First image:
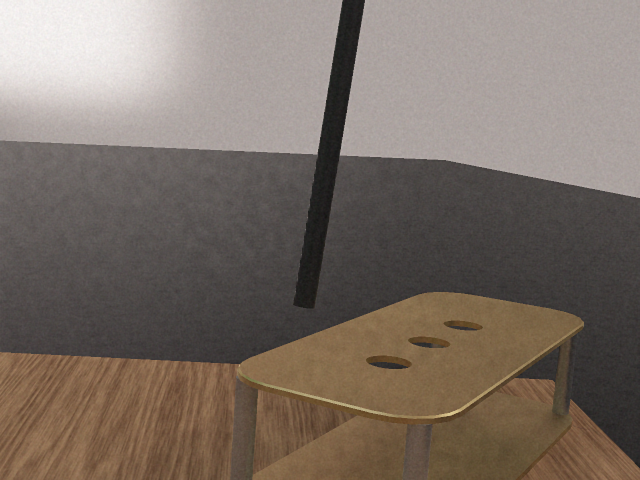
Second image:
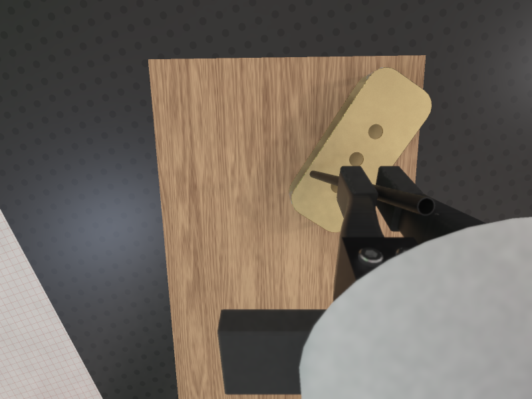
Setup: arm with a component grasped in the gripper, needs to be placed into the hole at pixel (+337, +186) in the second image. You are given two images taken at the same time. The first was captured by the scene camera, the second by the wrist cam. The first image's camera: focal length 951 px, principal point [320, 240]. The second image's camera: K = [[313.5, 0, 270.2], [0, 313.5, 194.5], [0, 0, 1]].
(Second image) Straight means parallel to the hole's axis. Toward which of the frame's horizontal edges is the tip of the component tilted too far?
Toward the bottom edge

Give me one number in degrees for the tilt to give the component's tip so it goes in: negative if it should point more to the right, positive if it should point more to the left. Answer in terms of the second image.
-5°

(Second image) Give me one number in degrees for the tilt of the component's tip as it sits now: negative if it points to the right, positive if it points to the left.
+5°

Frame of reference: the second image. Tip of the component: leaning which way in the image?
Left

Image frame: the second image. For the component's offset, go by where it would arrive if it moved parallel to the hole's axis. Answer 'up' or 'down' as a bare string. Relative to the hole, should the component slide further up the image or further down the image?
down

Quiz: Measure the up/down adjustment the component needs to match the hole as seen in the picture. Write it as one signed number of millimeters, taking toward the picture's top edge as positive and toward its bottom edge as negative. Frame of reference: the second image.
-10.5 mm

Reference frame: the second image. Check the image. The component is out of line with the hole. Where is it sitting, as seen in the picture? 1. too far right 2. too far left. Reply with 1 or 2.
2
